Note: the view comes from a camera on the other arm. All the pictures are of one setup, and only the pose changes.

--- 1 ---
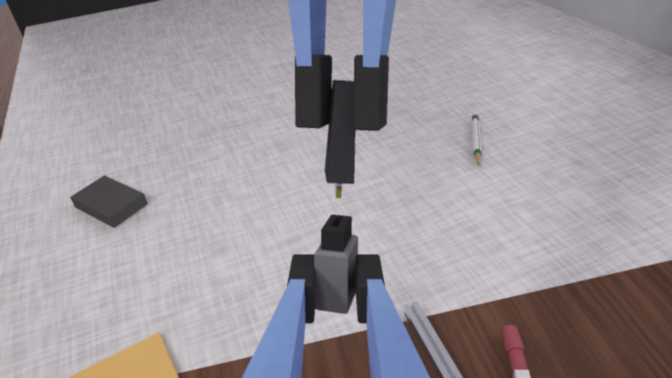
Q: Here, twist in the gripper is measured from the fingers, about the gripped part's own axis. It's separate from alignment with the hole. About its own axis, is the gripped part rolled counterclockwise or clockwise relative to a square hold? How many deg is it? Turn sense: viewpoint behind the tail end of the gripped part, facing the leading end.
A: counterclockwise, 18.2 degrees

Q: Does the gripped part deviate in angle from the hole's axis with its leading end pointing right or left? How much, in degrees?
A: left, 3.4 degrees

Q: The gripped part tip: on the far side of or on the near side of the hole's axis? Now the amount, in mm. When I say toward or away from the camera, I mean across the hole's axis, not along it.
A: far side, 1.2 mm
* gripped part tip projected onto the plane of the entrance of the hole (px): x=337, y=220
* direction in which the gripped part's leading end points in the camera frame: [-0.05, 0.95, 0.29]
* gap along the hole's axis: 7.1 mm

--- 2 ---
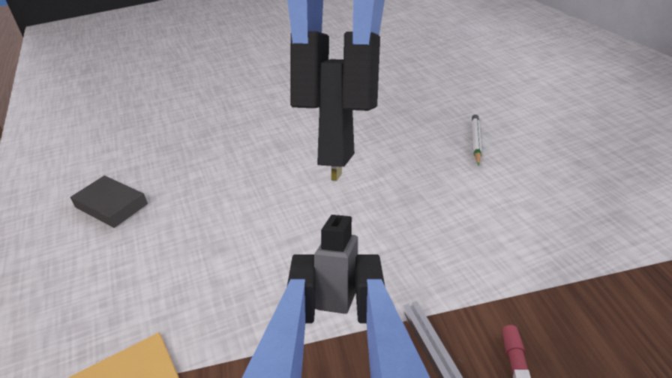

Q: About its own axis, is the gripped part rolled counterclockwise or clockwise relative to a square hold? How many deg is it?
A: 0.0 degrees

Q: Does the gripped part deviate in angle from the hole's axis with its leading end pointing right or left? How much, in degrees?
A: 0.0 degrees

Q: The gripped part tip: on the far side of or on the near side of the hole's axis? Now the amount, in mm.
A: 0.0 mm
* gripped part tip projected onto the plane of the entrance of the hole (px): x=336, y=221
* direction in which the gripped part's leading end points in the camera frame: [0.00, 0.94, 0.34]
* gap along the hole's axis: 12.3 mm

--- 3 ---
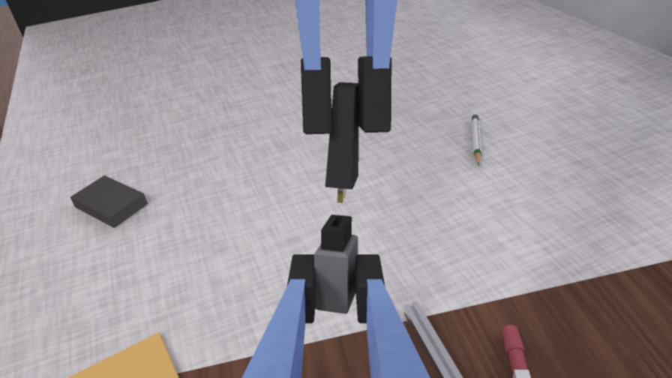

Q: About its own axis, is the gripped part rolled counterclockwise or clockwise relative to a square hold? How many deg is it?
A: clockwise, 13.3 degrees

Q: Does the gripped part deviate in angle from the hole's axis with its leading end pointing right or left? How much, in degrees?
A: left, 2.6 degrees

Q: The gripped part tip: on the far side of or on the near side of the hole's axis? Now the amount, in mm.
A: near side, 1.7 mm
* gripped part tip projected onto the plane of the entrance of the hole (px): x=341, y=224
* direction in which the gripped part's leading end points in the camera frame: [-0.04, 0.95, 0.32]
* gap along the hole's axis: 7.0 mm

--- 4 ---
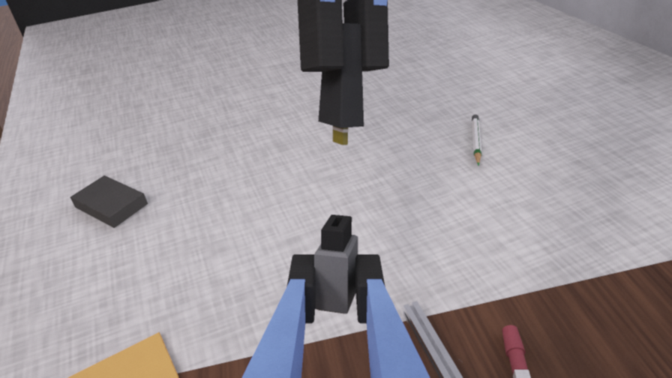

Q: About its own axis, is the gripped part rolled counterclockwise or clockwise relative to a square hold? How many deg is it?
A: 0.0 degrees

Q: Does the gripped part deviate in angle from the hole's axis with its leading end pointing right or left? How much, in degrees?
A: left, 1.4 degrees

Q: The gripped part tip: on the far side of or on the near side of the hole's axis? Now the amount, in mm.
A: far side, 3.1 mm
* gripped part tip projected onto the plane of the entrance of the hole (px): x=340, y=217
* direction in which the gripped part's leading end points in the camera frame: [-0.02, 0.96, 0.26]
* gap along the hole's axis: 20.4 mm

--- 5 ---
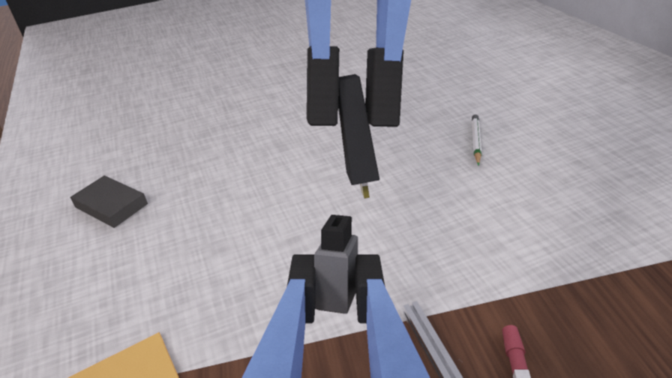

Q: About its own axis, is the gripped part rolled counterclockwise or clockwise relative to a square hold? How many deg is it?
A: clockwise, 0.4 degrees

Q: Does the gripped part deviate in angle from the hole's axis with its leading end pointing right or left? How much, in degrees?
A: right, 9.3 degrees

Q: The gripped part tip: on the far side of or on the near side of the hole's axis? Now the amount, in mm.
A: near side, 5.0 mm
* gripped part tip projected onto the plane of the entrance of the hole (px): x=364, y=230
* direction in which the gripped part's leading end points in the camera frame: [0.17, 0.94, 0.30]
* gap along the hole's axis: 9.5 mm

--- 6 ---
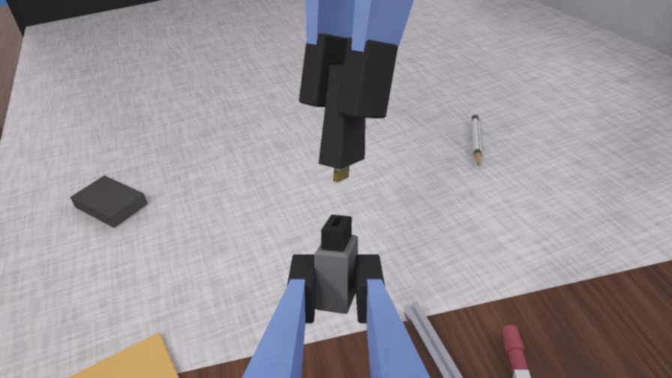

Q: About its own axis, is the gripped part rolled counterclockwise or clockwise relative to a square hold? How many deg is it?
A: counterclockwise, 13.2 degrees

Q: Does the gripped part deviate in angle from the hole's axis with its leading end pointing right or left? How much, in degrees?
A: left, 3.6 degrees

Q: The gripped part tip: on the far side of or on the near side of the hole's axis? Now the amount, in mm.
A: far side, 1.9 mm
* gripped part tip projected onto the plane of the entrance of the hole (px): x=341, y=218
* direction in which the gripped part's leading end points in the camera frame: [-0.06, 0.94, 0.35]
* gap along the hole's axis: 11.1 mm

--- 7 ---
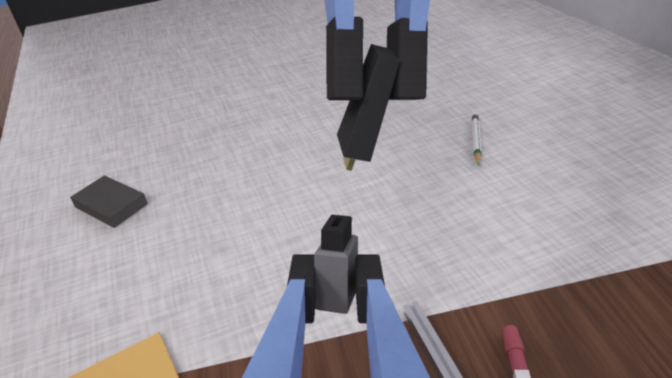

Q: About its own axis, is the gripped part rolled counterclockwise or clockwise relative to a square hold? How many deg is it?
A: clockwise, 1.1 degrees

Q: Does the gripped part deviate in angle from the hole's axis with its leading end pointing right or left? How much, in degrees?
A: left, 16.4 degrees

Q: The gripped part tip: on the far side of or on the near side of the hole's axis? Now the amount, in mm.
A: near side, 2.8 mm
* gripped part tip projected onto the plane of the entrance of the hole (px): x=347, y=226
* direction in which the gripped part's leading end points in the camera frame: [-0.28, 0.83, 0.48]
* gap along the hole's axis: 16.5 mm
